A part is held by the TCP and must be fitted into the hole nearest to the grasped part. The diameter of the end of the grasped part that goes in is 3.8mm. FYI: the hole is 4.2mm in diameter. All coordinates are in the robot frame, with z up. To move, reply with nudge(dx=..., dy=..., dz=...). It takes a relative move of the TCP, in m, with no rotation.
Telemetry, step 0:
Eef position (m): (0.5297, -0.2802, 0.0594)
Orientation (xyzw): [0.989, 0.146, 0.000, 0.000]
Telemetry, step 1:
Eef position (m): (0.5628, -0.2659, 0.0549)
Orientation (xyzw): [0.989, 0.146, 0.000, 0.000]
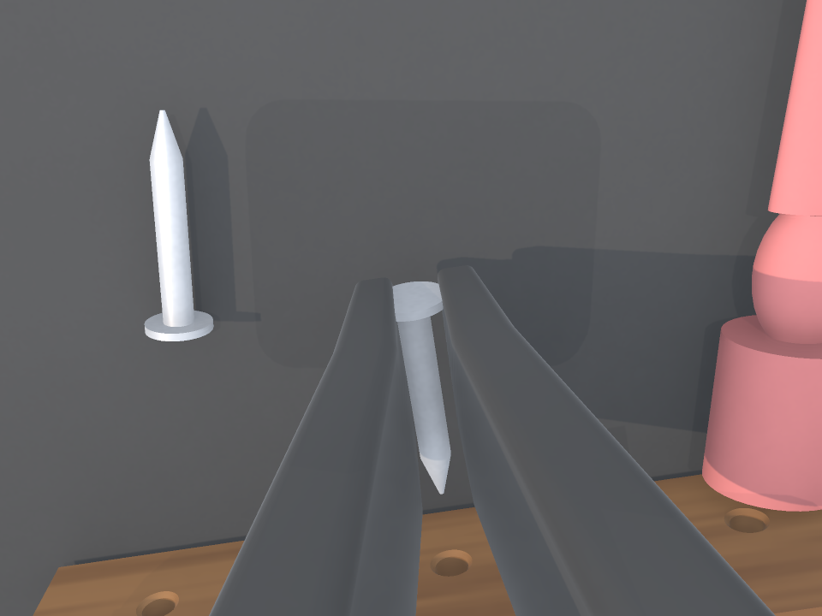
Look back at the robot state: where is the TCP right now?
(0.5628, -0.2659, 0.0549)

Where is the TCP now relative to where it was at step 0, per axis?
(0.0331, 0.0143, -0.0045)

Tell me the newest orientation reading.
[0.989, 0.146, 0.000, 0.000]
